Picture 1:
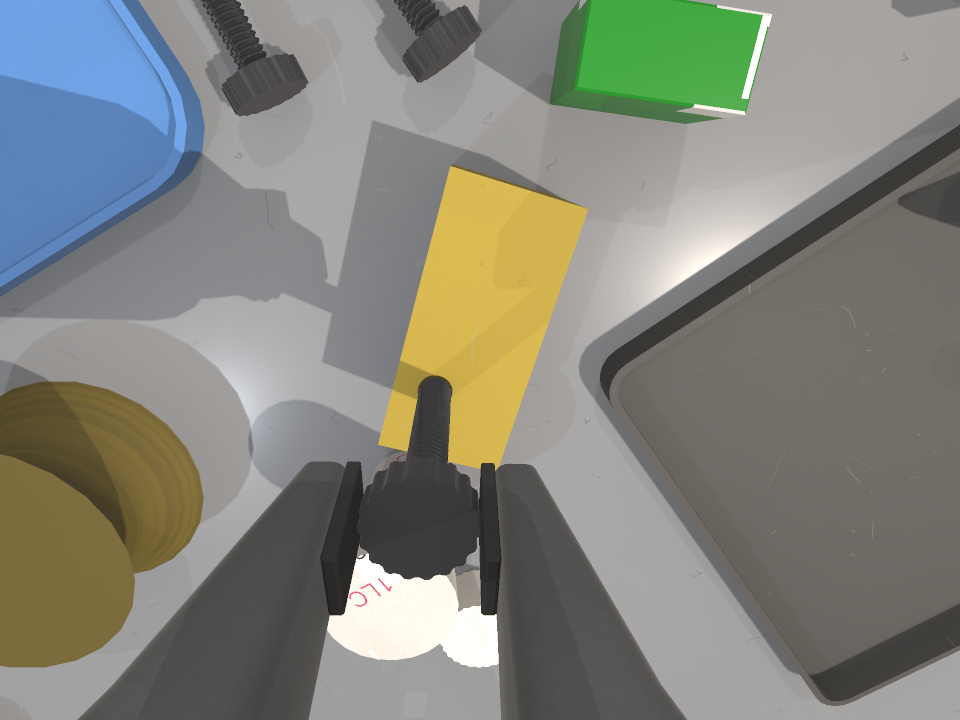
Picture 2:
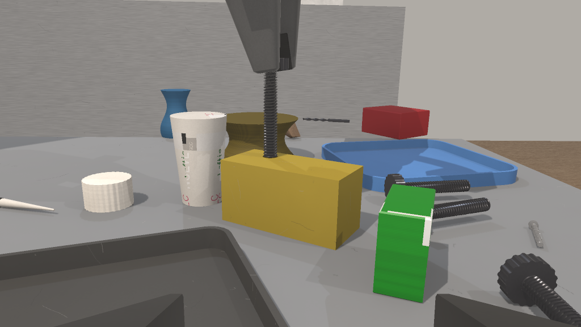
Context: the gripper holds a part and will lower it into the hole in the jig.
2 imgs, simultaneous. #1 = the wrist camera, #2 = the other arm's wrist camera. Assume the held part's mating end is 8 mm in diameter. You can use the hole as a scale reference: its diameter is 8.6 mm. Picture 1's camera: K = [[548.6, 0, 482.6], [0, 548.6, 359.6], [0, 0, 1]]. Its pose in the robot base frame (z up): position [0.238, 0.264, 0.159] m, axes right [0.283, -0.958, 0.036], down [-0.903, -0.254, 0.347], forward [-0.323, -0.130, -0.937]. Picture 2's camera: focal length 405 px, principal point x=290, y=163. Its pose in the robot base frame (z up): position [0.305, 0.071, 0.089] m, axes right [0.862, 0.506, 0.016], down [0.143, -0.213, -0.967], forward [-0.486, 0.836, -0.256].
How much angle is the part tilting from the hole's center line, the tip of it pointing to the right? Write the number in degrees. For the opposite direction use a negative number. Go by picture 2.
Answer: 0
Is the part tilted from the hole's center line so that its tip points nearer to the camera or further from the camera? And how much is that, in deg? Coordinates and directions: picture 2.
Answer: 0 degrees
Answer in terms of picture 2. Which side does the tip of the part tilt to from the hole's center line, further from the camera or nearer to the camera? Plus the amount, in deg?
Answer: 0 degrees
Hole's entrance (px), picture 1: x=435, y=391
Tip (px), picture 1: x=435, y=391
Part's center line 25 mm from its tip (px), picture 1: x=429, y=440
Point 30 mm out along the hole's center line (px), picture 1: x=428, y=453
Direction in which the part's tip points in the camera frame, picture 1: [-0.04, -0.35, 0.94]
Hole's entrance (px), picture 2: x=270, y=156
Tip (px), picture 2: x=270, y=156
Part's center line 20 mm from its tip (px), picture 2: x=270, y=120
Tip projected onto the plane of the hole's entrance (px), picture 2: x=270, y=156
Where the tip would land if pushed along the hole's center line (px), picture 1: x=435, y=391
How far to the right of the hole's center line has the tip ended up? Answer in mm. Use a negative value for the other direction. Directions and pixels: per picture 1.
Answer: 0
